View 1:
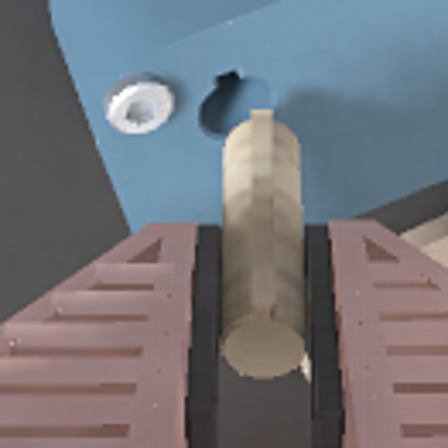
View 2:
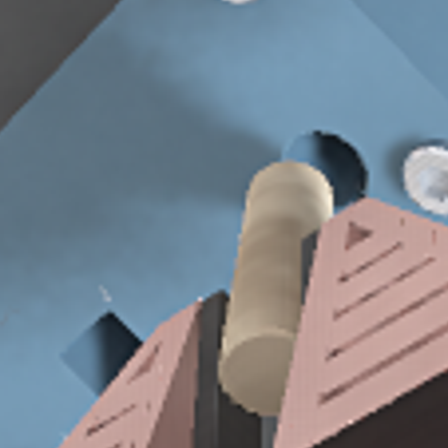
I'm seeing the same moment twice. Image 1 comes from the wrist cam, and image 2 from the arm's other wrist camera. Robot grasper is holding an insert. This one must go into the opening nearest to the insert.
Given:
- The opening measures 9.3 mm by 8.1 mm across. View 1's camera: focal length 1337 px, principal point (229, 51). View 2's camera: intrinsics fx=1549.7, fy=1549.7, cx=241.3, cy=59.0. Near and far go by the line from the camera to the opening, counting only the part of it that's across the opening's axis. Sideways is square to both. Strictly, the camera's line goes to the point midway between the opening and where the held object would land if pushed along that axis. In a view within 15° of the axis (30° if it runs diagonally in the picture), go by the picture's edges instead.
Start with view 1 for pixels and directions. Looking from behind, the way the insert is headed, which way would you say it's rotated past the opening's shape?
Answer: Clockwise.
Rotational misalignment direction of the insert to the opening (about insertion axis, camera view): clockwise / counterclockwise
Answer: clockwise
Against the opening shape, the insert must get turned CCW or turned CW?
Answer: CCW
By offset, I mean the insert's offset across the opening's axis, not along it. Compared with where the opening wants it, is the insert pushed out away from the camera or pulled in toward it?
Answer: Pushed out
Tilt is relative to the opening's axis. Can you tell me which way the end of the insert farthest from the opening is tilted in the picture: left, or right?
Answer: Left
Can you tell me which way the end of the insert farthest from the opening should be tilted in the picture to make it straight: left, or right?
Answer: Right
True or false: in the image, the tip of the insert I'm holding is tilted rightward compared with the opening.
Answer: True
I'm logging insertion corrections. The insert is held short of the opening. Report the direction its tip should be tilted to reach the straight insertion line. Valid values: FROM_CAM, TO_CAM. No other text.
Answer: TO_CAM
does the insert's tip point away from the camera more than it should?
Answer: yes
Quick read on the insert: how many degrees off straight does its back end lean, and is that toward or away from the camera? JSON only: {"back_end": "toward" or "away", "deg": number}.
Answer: {"back_end": "toward", "deg": 14}
